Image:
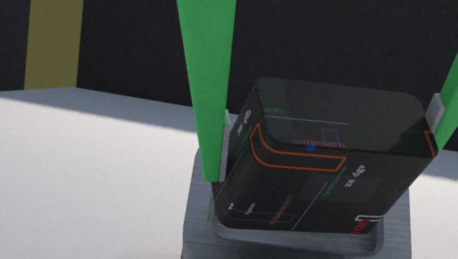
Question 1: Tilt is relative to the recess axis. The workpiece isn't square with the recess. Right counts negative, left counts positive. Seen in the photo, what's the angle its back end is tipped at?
-15°
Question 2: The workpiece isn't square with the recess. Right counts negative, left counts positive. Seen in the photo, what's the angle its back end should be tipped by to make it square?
15°
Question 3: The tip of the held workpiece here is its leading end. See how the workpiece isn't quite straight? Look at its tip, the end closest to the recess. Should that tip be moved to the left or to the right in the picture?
Right
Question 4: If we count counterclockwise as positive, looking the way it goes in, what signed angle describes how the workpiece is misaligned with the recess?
15°
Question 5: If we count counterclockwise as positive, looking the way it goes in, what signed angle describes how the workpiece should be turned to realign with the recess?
-15°
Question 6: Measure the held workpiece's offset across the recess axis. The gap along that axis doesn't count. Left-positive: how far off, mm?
2 mm
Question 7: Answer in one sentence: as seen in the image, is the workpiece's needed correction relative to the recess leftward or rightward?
Its needed correction is rightward.
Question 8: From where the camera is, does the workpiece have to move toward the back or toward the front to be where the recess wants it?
back
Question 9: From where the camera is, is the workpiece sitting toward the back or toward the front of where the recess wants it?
front
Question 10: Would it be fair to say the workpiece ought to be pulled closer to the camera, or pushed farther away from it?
pushed
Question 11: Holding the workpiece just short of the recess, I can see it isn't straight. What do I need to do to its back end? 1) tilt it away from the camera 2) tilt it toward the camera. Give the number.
2
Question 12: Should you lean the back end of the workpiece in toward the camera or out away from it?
toward
